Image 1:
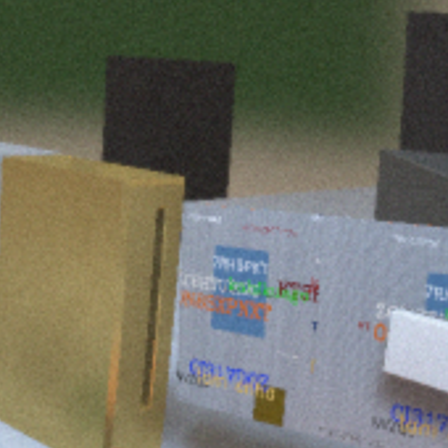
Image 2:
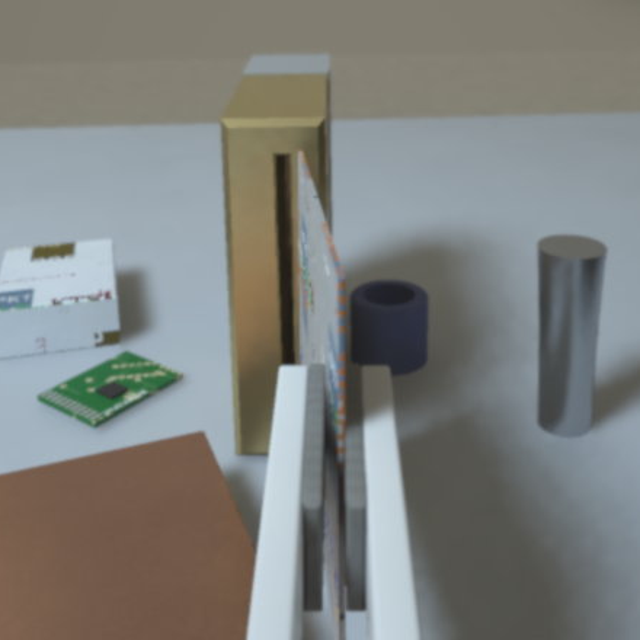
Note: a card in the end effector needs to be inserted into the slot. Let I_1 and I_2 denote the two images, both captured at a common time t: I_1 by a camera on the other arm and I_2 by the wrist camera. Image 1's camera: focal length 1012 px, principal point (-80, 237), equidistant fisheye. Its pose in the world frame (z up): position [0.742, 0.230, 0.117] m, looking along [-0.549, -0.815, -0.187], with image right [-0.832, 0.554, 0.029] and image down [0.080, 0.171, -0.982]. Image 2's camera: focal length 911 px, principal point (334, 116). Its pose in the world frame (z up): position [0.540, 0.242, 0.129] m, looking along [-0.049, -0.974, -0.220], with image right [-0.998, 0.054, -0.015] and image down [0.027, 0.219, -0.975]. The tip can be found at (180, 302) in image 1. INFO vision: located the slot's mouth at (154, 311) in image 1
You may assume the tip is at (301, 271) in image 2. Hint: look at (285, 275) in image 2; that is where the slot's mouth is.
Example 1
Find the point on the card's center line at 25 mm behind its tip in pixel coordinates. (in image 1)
(255, 315)

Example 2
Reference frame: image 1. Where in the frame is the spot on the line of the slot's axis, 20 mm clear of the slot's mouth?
(207, 328)

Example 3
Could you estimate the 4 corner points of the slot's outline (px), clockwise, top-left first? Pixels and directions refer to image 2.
(275, 155), (289, 155), (295, 388), (282, 388)

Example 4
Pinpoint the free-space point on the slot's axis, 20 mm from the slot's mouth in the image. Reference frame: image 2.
(280, 314)

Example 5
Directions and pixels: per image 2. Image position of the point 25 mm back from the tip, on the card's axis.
(308, 312)

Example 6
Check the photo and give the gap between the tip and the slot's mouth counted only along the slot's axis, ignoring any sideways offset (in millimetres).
6 mm

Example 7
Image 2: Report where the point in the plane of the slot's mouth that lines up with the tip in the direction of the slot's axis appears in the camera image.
(302, 261)

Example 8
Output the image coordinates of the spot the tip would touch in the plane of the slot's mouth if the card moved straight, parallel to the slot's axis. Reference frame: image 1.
(165, 297)

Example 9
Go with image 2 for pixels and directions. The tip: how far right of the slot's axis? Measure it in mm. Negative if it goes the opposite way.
+3

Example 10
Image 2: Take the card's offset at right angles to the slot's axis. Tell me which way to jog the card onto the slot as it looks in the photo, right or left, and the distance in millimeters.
Left, 3 millimeters

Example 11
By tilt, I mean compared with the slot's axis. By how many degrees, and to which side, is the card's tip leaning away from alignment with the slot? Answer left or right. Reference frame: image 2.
5 degrees, left

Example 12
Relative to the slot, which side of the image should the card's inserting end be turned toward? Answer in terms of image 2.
Right

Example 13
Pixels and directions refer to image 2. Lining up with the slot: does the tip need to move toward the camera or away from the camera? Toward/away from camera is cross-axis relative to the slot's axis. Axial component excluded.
Away

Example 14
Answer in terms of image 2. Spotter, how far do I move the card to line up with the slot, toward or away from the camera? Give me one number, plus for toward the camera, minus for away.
-4 mm

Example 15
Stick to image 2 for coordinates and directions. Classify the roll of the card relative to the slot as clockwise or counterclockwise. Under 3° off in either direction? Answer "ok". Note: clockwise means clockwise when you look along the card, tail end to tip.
ok

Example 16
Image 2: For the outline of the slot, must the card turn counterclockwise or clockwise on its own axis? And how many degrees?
Counterclockwise, 1°

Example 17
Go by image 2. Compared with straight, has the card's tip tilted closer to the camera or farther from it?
Farther from the camera.
